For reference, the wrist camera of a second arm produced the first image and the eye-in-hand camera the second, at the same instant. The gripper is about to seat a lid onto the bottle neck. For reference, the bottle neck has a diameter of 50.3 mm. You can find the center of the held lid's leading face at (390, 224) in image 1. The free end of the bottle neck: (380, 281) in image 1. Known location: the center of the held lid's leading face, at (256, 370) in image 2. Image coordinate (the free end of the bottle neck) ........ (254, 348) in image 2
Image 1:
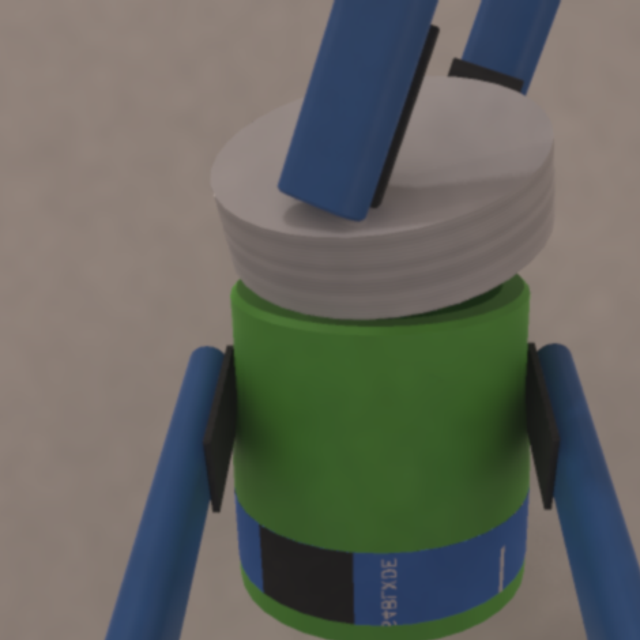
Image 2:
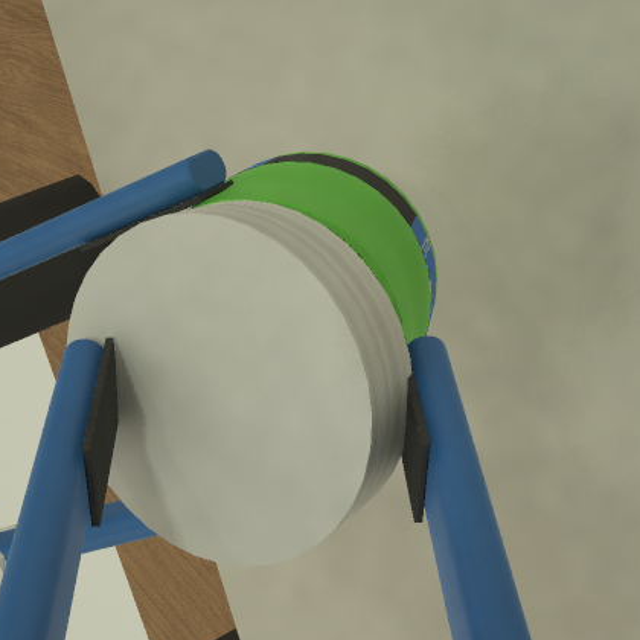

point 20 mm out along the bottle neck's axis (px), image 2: (223, 385)
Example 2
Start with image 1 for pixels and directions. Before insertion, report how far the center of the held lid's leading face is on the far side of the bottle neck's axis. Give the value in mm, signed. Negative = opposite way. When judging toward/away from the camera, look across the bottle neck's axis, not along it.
+2
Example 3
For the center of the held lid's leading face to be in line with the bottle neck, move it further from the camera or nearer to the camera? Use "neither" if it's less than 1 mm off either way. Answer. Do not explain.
nearer
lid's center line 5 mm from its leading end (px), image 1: (387, 197)
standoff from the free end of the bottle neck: 9 mm
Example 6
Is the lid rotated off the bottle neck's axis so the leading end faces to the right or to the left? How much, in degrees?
right, 7 deg
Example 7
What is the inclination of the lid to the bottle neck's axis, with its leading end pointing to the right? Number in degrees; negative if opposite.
+7
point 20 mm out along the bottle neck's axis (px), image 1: (379, 160)
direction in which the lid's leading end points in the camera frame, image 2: [0.51, -0.26, 0.82]
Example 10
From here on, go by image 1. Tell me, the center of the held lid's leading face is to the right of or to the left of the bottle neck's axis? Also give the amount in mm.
right, 2 mm
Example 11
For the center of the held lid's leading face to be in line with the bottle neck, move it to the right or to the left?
left
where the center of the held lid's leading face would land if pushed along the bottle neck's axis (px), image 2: (269, 354)
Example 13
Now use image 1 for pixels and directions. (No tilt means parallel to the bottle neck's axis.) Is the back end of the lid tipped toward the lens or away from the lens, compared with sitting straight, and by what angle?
Toward the lens, 17°
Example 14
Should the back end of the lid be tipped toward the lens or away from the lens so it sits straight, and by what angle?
Away from the lens, 17°
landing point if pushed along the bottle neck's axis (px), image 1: (391, 277)
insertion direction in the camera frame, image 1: [0.01, 0.92, 0.38]
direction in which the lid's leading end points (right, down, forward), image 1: [0.13, 0.76, 0.64]
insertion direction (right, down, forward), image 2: [0.20, -0.29, 0.94]
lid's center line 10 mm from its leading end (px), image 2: (222, 388)
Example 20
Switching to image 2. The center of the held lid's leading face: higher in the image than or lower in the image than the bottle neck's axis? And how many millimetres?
lower, 1 mm
